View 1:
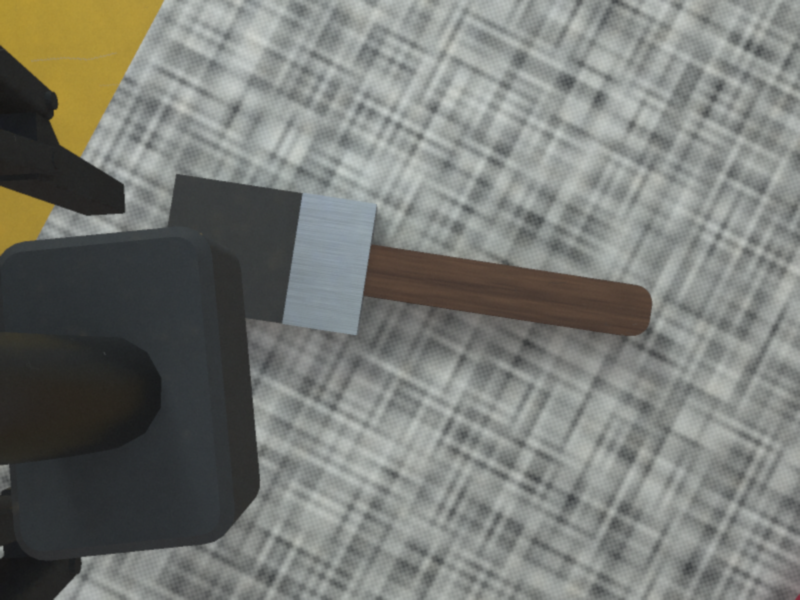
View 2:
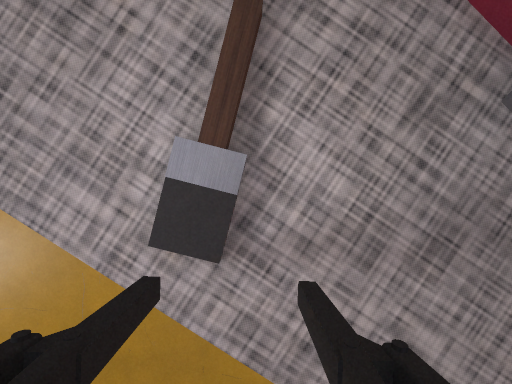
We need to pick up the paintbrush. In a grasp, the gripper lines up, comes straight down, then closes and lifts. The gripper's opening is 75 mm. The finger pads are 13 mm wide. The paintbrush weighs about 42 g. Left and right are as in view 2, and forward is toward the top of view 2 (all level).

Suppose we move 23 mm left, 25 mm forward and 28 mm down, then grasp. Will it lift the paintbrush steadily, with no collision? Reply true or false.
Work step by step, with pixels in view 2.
Open fingertips: [140, 233] and [255, 237]
Their height above the table: 6 mm
Way in: clear.
The fingers overlap it by 6 mm from their tips.
Width at the pads: 48 mm
Once gripped, the pads press on it about 10° from head-on.
Weight: about 42 g
Center of mass: [212, 150], 57 mm horizontally from the middle of where it's gripped
The pads can hold that.
Answer: true

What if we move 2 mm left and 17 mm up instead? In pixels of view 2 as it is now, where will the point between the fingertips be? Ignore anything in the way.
[221, 305]

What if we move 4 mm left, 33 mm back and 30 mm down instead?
[227, 321]

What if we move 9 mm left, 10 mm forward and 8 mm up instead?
[210, 278]

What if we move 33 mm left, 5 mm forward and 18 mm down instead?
[178, 271]

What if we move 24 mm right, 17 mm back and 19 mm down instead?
[270, 304]

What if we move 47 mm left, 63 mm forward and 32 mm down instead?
[162, 177]
